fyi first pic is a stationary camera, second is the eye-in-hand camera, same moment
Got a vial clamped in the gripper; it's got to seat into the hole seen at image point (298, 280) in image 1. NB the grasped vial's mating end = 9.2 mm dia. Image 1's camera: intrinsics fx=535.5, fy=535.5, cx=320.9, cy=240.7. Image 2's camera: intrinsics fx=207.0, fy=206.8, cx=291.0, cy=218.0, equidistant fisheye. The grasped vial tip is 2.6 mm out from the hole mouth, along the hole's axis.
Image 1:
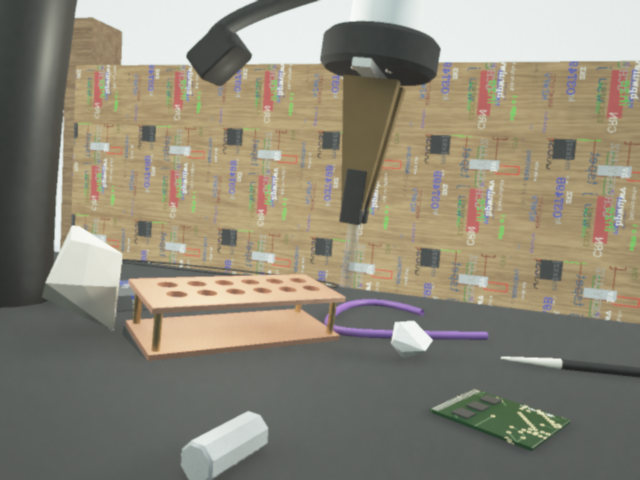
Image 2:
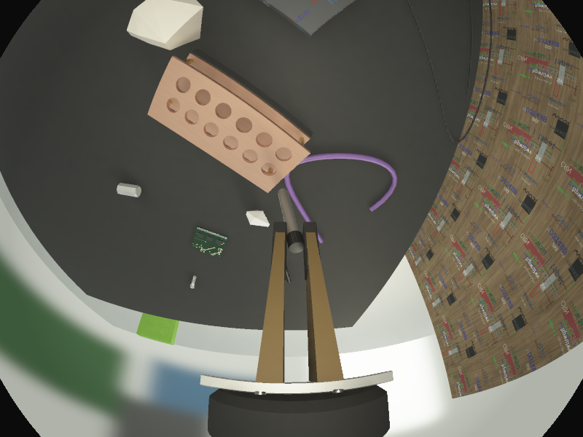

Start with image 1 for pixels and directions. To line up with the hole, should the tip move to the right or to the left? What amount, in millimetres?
left, 36 mm

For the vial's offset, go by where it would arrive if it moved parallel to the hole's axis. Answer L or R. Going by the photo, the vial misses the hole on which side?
R

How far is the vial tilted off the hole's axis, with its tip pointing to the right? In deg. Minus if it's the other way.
0

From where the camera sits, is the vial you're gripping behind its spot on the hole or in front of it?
In front

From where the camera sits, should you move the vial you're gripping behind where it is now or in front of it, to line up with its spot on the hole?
Behind

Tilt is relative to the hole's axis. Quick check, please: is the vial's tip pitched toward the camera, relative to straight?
Yes

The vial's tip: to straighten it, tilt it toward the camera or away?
Away, by 14°.
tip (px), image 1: (345, 287)
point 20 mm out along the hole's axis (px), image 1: (301, 254)
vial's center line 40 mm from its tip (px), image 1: (353, 233)
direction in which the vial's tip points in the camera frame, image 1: [-0.14, 0.99, -0.06]
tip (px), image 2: (282, 192)
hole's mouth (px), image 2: (283, 154)
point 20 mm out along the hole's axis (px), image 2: (281, 167)
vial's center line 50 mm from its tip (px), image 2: (293, 231)
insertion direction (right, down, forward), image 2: [0.06, -0.72, 0.69]
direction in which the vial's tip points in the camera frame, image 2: [-0.18, -0.67, 0.72]
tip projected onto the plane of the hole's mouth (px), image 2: (283, 190)
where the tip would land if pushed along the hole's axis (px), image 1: (345, 290)

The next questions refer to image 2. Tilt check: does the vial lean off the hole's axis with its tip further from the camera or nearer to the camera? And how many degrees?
further, 6°

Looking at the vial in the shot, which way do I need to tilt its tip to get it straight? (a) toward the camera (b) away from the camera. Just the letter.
a
